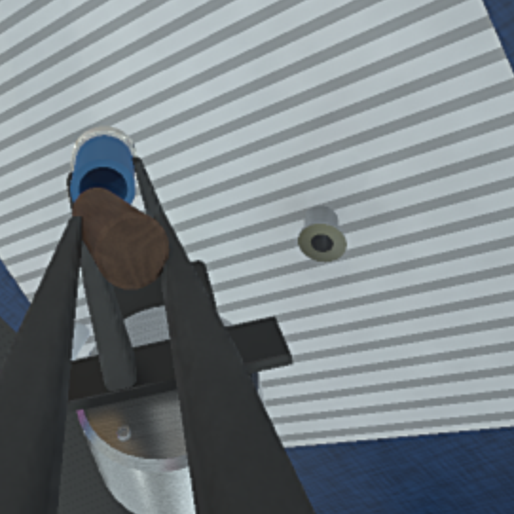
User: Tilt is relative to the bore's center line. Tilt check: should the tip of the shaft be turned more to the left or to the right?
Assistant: right
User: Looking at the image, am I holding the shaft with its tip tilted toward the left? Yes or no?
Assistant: Yes
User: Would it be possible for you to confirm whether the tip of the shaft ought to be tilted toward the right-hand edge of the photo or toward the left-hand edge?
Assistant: It ought to be tilted toward the right-hand edge.
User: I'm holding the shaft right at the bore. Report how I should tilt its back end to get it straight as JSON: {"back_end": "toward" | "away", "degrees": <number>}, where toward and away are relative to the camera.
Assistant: {"back_end": "away", "degrees": 20}
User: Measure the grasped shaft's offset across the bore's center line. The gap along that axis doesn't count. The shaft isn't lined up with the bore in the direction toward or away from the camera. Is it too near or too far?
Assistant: Too far
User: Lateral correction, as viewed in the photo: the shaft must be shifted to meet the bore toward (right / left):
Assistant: Right
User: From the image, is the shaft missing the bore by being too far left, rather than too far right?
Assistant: Yes
